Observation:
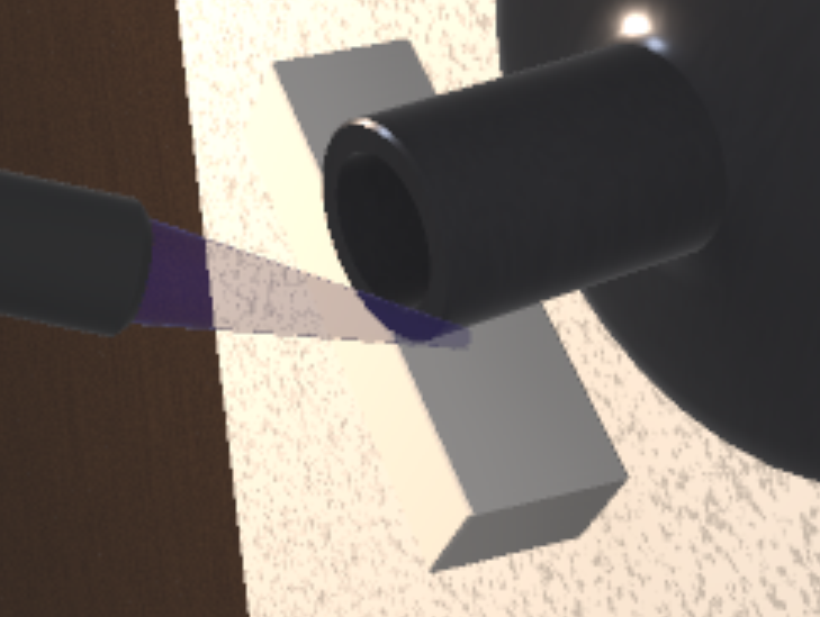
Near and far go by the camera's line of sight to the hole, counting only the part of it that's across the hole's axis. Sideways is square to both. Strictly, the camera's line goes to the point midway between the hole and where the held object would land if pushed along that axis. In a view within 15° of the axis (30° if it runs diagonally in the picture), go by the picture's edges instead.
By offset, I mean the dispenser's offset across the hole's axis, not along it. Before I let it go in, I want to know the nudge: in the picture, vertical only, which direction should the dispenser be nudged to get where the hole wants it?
Up
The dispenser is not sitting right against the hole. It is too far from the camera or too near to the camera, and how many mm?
Too near to the camera, by 10.4 mm.
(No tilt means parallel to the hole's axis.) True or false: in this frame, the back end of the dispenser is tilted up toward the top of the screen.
True
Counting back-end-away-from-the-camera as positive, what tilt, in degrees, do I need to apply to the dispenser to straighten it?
-5 degrees
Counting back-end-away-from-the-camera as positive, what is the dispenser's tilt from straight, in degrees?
5 degrees
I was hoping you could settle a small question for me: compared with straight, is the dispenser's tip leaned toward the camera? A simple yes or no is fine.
Yes
